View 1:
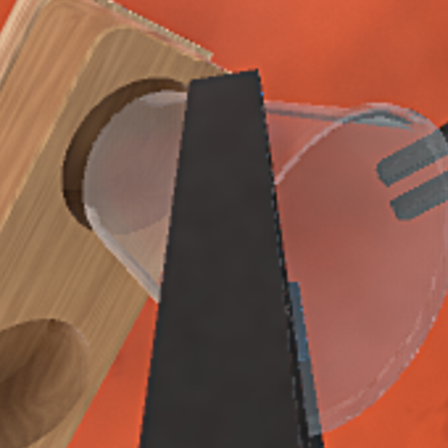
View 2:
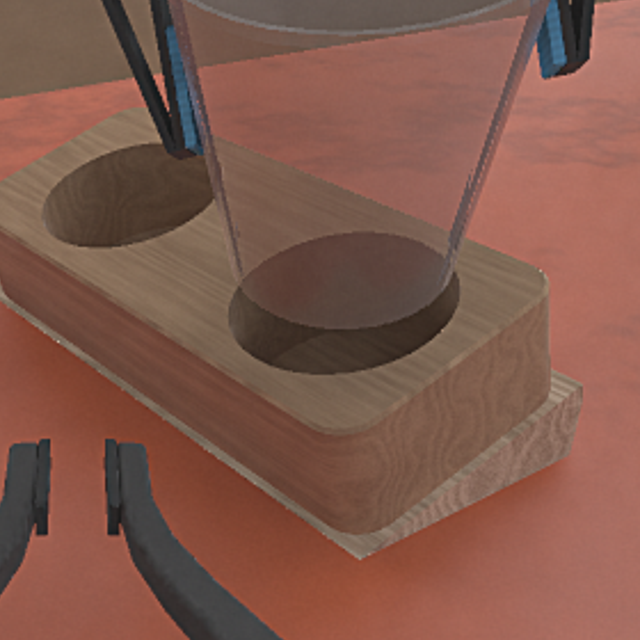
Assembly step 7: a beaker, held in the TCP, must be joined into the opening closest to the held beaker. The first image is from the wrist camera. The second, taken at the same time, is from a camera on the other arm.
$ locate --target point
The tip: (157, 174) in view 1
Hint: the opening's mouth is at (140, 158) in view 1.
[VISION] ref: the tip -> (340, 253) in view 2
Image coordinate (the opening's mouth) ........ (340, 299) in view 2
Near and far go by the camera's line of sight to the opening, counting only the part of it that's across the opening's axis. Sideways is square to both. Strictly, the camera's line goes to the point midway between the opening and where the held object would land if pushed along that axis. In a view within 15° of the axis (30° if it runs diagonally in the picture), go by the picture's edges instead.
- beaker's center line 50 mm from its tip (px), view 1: (317, 254)
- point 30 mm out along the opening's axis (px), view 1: (215, 220)
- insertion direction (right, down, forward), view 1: [-0.57, -0.38, 0.73]
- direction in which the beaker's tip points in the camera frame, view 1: [-0.60, -0.22, 0.77]
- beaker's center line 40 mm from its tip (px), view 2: (351, 48)
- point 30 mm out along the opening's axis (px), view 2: (319, 155)
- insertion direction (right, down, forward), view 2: [0.26, 0.72, 0.64]
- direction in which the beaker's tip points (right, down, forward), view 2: [0.12, 0.67, 0.73]
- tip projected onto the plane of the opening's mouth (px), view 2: (346, 295)
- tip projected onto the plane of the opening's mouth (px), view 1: (136, 157)
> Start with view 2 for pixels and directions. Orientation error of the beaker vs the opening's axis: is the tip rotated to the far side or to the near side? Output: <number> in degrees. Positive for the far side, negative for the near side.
5
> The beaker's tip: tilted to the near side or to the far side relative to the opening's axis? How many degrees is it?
far side, 5 degrees
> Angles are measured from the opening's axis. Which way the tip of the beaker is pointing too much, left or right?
It points too much to the left.
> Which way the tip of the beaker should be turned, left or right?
It should be turned to the right.
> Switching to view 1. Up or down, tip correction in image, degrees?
Up 8°
